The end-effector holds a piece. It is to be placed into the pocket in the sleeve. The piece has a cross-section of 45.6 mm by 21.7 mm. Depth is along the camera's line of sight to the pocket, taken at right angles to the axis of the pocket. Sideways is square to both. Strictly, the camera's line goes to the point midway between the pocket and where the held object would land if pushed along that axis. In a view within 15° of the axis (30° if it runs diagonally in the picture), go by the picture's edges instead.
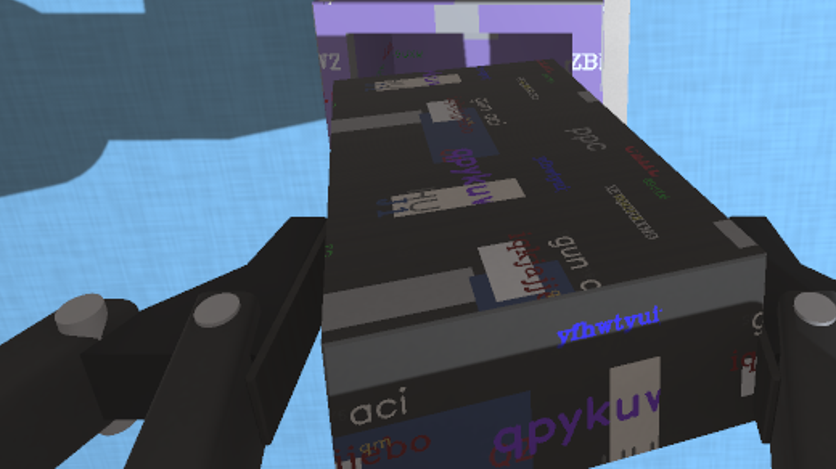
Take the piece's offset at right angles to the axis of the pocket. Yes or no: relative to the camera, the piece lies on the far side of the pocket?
Yes
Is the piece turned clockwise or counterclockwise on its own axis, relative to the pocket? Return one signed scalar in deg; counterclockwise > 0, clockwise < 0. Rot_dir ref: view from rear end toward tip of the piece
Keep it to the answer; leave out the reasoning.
0
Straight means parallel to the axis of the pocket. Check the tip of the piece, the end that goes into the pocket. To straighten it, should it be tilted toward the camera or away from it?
Toward the camera
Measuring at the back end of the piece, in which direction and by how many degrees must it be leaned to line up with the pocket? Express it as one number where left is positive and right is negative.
+15°
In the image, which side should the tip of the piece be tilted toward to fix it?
Right
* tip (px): (451, 117)
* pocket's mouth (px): (462, 88)
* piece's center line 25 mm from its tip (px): (471, 163)
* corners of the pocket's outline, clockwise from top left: (345, 32), (572, 32), (572, 141), (357, 141)
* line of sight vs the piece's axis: 21°
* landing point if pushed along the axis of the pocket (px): (461, 91)
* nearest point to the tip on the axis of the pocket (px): (452, 114)
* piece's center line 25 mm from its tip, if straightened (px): (428, 177)
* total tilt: 18°
